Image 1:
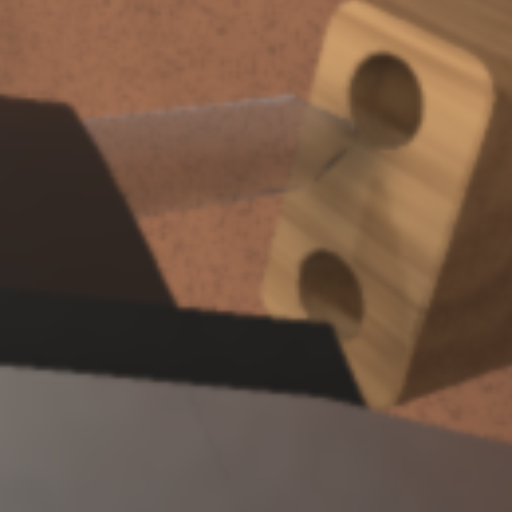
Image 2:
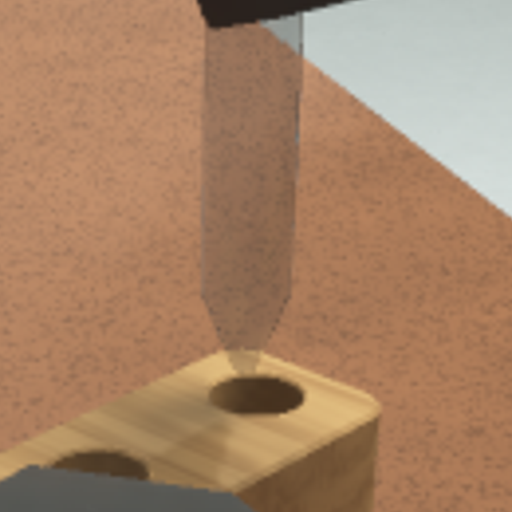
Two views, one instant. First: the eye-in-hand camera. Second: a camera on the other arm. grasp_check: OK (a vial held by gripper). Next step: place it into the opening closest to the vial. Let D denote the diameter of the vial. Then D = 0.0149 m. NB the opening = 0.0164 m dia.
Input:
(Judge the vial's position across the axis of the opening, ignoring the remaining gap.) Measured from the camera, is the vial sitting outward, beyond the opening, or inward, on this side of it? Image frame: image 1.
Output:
Outward
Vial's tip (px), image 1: (351, 134)
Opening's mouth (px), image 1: (382, 101)
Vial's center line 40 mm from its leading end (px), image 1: (156, 162)
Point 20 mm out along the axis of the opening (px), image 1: (295, 112)
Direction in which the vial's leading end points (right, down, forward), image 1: [0.84, -0.06, 0.54]
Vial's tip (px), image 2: (243, 368)
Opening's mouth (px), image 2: (256, 393)
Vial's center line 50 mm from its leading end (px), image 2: (252, 64)
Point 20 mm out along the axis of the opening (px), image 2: (260, 282)
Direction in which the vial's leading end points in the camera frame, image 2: [-0.02, 0.82, 0.57]
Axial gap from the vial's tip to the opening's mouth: 6.6 mm
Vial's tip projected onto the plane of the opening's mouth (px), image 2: (242, 404)
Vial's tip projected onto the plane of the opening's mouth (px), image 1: (379, 130)
